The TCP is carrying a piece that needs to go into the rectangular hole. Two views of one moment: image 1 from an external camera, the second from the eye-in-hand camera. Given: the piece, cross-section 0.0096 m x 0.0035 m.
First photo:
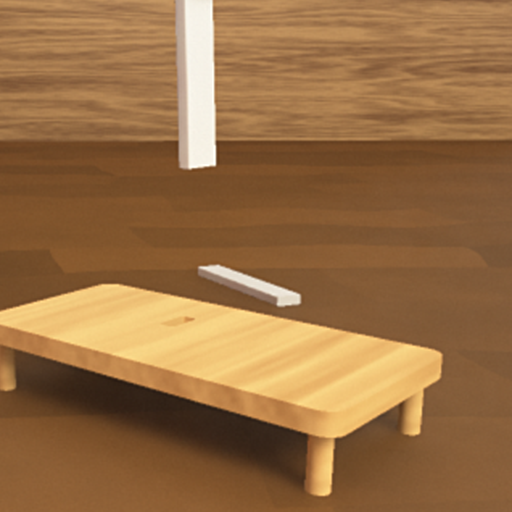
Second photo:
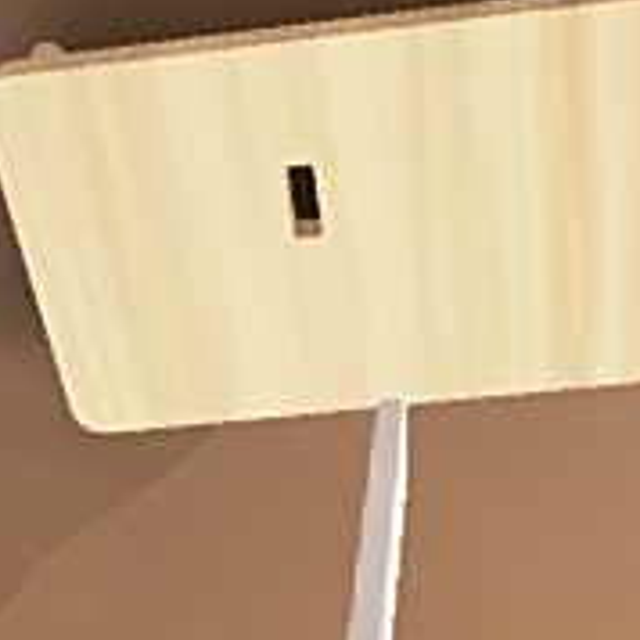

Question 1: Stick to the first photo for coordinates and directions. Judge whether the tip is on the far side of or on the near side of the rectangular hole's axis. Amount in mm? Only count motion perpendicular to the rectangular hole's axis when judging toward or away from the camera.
near side, 14.1 mm
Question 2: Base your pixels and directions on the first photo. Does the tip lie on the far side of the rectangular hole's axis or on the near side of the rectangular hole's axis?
near side
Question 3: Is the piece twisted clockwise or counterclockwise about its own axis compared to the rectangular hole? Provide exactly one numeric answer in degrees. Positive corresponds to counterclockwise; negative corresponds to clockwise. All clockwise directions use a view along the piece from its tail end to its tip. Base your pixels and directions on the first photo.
-5.7
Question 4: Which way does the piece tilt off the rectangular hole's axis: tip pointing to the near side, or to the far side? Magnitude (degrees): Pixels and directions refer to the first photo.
near side, 2.1°
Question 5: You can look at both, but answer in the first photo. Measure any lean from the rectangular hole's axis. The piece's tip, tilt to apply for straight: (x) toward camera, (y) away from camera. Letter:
y
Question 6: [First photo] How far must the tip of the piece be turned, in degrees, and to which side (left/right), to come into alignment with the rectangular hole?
3.3 degrees, left
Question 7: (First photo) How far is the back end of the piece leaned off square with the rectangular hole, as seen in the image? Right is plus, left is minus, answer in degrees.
-3.3°
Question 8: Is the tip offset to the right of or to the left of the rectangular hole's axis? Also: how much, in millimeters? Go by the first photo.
right, 3.5 mm
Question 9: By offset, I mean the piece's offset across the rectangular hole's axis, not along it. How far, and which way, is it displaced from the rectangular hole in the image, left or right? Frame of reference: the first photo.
3.5 mm right
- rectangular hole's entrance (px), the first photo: [177, 321]
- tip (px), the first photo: [197, 166]
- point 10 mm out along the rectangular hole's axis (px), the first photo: [179, 283]
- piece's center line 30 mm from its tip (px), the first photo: [194, 34]
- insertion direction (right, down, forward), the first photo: [0.00, 0.98, 0.20]
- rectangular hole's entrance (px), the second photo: [303, 202]
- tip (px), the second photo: [392, 434]
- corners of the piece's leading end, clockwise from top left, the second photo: [376, 399], [407, 400], [406, 467], [377, 466]
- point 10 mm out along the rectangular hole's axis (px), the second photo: [300, 238]
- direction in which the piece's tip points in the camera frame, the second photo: [0.09, -0.70, 0.71]
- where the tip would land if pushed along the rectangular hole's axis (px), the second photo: [391, 259]
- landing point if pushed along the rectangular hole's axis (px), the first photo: [191, 337]
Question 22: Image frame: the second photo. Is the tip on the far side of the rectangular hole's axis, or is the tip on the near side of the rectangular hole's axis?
far side
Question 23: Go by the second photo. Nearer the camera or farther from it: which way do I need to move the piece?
Nearer the camera.
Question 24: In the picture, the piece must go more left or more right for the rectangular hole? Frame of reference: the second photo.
More left
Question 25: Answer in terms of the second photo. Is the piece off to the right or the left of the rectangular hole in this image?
The right
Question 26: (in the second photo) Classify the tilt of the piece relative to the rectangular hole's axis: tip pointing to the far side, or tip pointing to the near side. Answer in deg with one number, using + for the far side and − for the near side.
-0.7
